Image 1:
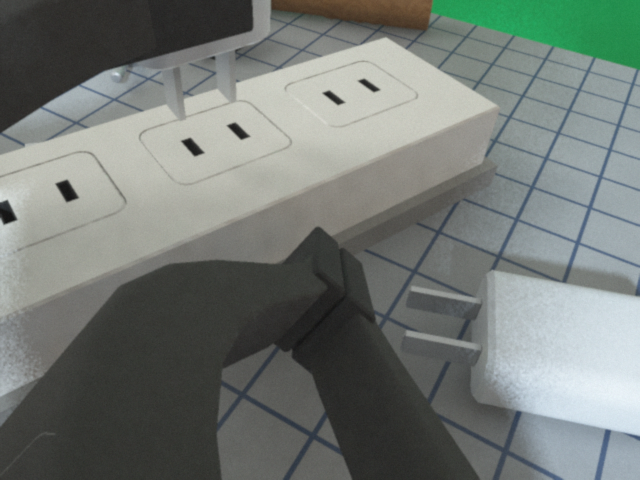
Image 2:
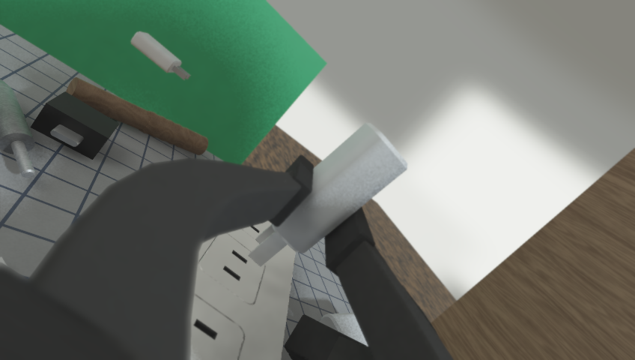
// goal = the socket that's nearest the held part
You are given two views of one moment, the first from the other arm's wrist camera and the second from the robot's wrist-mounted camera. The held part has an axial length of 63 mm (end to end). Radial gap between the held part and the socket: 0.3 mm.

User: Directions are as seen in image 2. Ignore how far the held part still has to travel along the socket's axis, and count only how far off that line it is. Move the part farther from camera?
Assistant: Yes
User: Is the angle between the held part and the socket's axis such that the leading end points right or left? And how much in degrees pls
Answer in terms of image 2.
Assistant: 6.2° left
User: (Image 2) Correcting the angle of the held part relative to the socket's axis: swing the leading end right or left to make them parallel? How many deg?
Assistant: 6.2° right
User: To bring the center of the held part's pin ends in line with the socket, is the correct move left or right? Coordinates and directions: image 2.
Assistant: left
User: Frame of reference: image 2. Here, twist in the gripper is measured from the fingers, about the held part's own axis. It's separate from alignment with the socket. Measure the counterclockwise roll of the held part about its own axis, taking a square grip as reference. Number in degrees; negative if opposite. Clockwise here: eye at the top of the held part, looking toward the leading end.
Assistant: -0.1
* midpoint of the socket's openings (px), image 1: (215, 138)
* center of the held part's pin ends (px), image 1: (202, 104)
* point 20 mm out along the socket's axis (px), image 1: (207, 63)
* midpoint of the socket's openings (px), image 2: (236, 264)
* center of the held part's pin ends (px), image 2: (257, 252)
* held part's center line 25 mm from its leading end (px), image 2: (305, 211)
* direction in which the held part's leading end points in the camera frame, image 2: [-0.74, 0.64, 0.20]
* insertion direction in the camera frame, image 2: [-0.67, 0.72, 0.20]
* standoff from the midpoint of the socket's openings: 12 mm
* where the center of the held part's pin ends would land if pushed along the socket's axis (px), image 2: (238, 272)
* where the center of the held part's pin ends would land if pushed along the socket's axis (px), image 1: (207, 147)
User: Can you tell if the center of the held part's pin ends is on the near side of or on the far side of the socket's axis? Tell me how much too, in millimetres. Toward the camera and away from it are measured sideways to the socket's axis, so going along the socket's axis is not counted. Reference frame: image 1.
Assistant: 3 mm to the near side
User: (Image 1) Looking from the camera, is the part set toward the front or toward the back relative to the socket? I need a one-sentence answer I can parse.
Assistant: It is set toward the front.
